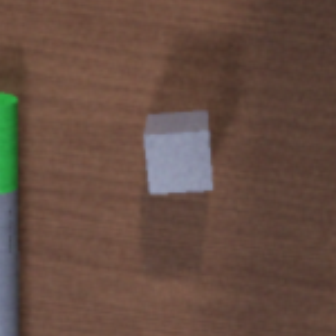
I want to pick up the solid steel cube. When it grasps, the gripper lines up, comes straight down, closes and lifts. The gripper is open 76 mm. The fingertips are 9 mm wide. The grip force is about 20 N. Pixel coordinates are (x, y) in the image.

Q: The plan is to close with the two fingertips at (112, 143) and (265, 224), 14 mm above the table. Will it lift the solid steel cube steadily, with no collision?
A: No
